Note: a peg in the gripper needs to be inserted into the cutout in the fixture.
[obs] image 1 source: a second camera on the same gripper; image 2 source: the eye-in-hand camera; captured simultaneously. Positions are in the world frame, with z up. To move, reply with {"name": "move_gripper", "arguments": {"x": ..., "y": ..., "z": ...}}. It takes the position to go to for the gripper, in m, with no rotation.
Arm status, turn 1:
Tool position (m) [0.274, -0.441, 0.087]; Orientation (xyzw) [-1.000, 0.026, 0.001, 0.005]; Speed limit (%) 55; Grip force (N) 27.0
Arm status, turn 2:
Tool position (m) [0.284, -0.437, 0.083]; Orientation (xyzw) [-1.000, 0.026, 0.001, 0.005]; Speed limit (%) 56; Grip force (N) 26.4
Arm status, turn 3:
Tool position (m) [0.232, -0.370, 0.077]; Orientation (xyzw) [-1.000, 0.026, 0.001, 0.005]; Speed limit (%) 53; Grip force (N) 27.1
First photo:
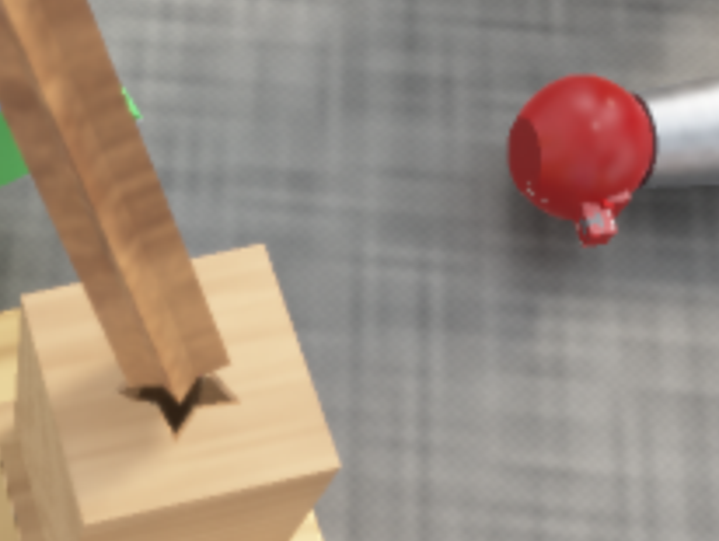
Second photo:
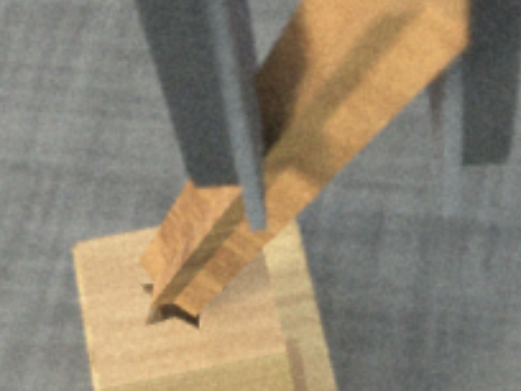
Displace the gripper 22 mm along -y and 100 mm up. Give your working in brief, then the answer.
Now at [0.232, -0.370, 0.077]
Move by [0.000, -0.022, 0.100]
x: 0.232 + 0.000 = 0.232
y: -0.370 - 0.022 = -0.392
z: 0.077 + 0.100 = 0.177
=> {"name": "move_gripper", "arguments": {"x": 0.232, "y": -0.392, "z": 0.177}}

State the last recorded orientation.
[-1.000, 0.026, 0.001, 0.005]

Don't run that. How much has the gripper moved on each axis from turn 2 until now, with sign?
[-0.052, 0.067, -0.006]

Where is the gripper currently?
[0.232, -0.370, 0.077]
